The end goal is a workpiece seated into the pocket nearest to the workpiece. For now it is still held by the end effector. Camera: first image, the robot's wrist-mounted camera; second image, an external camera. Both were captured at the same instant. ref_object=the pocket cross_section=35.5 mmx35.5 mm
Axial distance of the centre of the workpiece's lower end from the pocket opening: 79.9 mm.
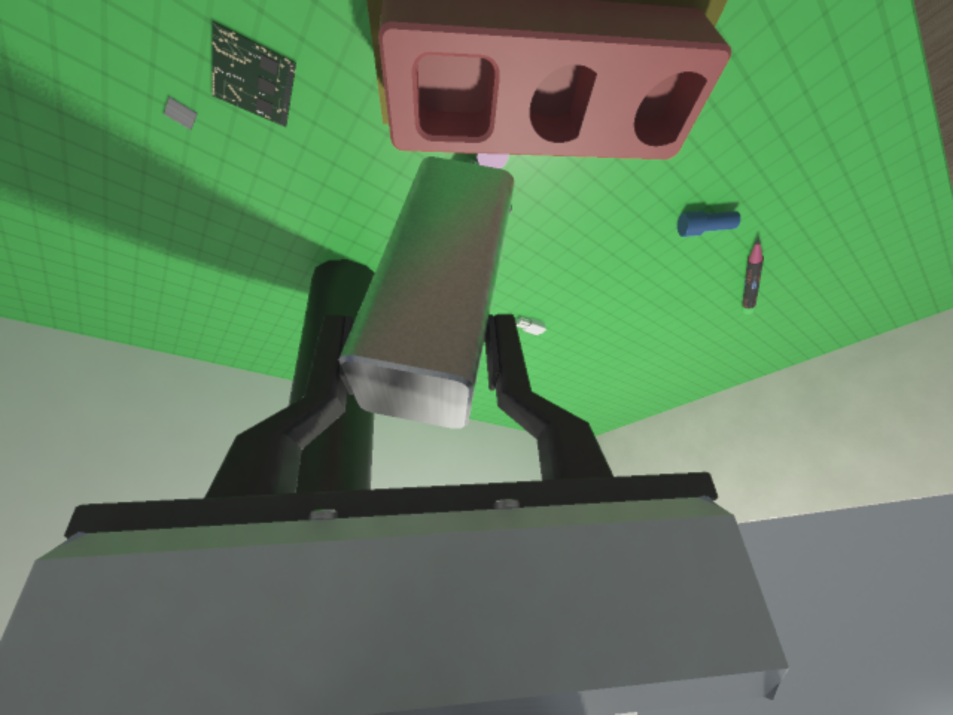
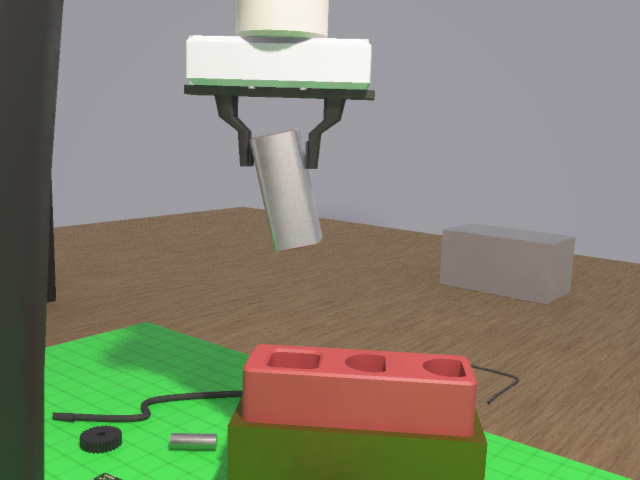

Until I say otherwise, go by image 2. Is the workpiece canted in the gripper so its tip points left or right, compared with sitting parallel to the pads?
right
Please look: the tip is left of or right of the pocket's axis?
right
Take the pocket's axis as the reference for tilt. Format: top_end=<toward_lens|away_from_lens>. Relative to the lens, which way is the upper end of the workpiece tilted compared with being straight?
top_end=away_from_lens
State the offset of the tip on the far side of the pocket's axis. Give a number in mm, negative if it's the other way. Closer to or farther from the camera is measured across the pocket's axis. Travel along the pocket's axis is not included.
7
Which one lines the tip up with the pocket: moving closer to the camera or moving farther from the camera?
closer
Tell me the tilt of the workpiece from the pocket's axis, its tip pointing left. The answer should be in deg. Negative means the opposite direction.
-14
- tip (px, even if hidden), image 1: (465, 202)
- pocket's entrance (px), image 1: (455, 101)
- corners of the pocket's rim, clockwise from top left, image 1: (415, 56), (497, 61), (489, 139), (419, 137)
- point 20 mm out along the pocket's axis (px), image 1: (457, 126)
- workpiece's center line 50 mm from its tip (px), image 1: (433, 312)
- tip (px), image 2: (299, 245)
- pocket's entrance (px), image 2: (294, 358)
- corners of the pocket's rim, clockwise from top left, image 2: (273, 348), (321, 351), (317, 368), (265, 365)
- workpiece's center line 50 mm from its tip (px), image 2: (283, 174)
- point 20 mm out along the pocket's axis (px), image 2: (294, 331)
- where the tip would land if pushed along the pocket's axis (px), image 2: (296, 354)
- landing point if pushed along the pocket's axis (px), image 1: (456, 84)
